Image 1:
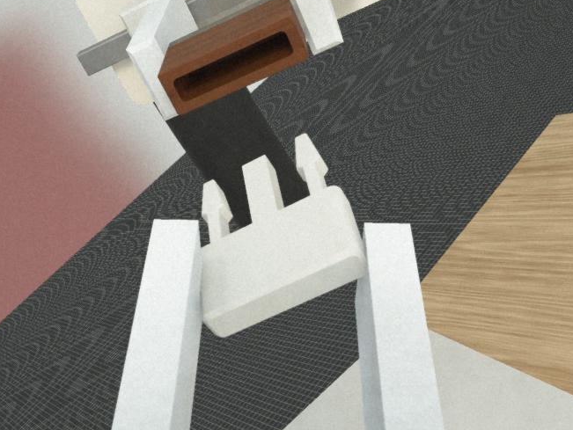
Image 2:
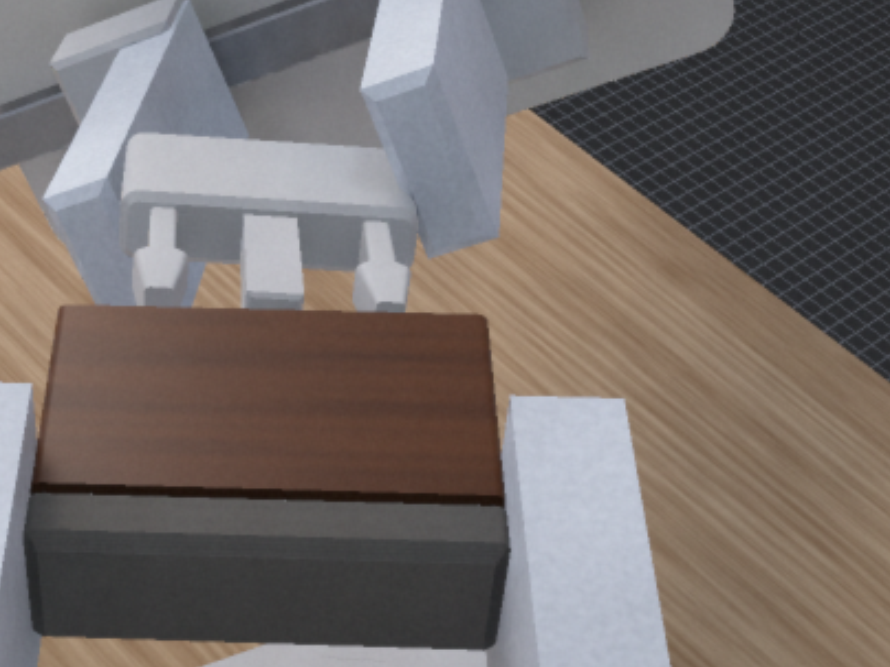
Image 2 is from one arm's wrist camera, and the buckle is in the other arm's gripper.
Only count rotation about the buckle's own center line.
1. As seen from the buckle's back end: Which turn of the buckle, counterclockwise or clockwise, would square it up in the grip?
clockwise

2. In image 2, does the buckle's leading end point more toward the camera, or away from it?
toward

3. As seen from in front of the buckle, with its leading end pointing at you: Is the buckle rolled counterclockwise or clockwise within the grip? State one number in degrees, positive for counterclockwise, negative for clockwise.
-27
